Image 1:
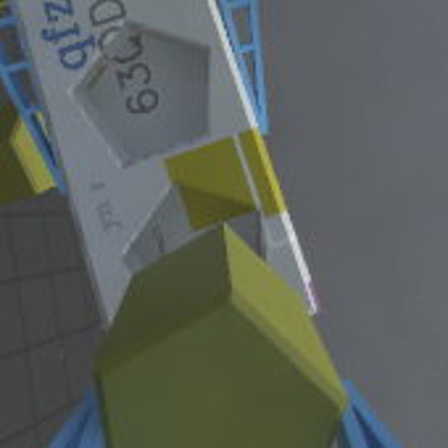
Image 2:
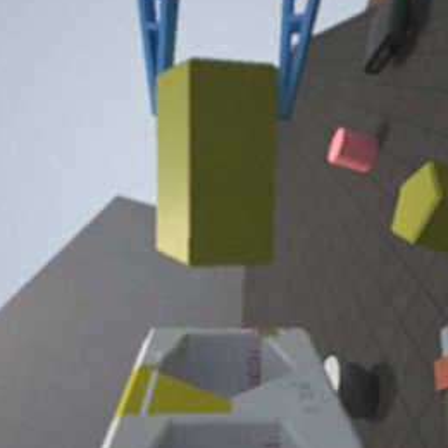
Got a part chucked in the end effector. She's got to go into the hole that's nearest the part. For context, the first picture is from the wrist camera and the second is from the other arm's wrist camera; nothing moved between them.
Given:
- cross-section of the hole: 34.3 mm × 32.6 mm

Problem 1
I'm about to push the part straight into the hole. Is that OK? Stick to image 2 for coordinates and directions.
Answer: No. Tilt the part's back end 2° to the near side, pivoting on its leading end. Turn it 26° counterclockwise, as seen from its back end. Move the part 1.8 mm right and 5.3 mm to the near side. Then guide it straight in.
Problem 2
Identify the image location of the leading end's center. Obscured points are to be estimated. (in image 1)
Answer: [212, 312]
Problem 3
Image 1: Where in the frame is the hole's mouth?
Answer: [198, 259]
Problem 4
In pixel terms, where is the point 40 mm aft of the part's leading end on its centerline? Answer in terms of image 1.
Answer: [215, 411]
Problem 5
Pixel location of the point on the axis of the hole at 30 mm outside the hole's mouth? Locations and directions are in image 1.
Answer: [194, 292]
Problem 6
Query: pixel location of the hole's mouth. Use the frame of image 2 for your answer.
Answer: [226, 357]
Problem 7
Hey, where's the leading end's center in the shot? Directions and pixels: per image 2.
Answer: [220, 255]
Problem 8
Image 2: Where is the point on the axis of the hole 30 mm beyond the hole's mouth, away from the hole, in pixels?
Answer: [227, 243]
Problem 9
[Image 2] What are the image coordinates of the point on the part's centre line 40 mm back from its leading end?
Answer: [222, 97]
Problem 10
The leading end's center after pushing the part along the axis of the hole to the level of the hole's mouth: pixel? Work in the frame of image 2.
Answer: [219, 347]
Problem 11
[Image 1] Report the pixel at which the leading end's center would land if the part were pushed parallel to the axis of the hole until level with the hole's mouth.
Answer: [213, 280]
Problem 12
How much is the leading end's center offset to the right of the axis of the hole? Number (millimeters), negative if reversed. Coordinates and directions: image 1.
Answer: +3.4
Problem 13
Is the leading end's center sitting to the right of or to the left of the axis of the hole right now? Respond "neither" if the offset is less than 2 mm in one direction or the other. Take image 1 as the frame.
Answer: Right
